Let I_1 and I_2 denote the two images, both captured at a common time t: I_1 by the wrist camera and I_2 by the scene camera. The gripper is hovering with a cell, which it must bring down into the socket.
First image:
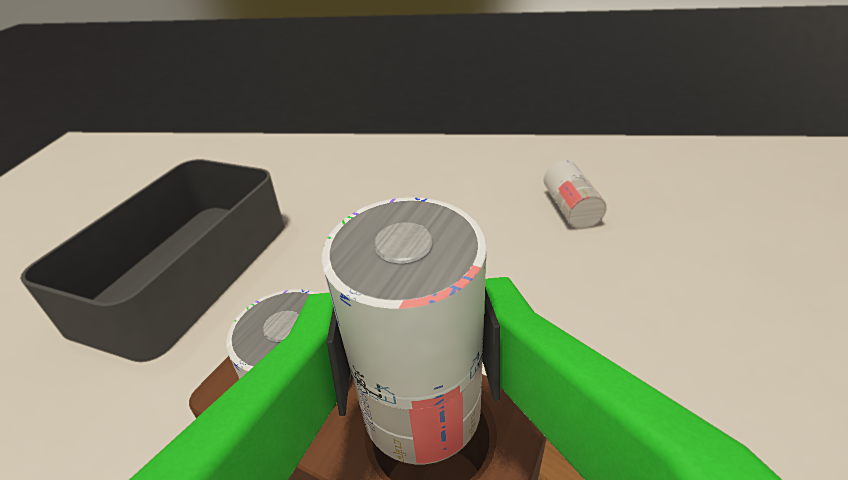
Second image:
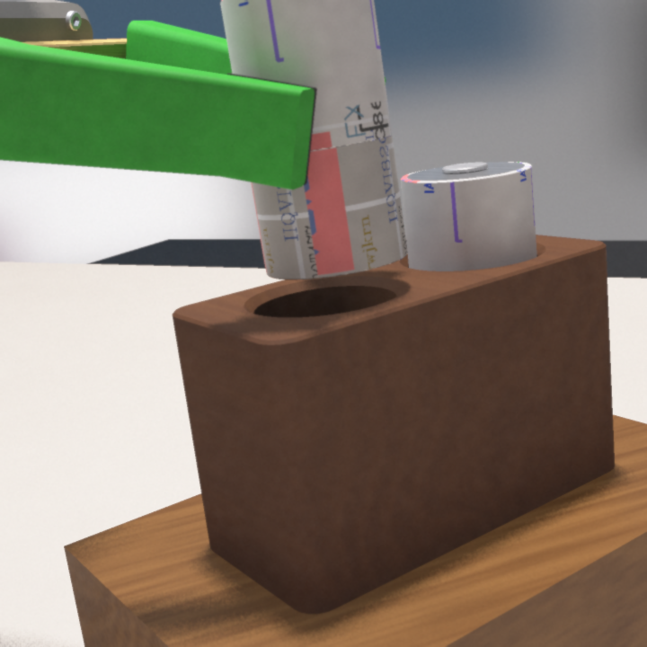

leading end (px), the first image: (421, 406)
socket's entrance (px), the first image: (430, 430)
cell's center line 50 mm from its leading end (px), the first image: (407, 282)
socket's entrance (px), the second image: (324, 295)
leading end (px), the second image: (337, 264)
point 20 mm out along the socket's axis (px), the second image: (313, 210)
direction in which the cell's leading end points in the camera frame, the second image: [0.15, 0.96, 0.22]
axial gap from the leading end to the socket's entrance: 7 mm
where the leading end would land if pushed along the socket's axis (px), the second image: (340, 293)
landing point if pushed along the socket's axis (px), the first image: (422, 420)

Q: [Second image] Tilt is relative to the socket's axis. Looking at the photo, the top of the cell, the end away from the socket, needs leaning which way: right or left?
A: right

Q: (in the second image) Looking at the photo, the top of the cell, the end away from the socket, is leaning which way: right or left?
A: left

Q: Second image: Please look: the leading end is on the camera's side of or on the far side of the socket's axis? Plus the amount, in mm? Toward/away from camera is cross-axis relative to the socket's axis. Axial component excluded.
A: 0 mm

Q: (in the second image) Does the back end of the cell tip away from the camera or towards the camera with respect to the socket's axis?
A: away

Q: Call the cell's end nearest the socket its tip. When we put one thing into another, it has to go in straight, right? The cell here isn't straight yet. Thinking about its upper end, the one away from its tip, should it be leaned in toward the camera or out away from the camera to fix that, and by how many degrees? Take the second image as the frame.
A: In toward the camera, 2 degrees.

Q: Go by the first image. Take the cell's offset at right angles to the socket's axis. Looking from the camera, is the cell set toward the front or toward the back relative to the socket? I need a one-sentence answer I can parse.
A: It is set toward the back.

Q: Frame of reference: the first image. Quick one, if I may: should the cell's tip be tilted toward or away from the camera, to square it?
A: Toward
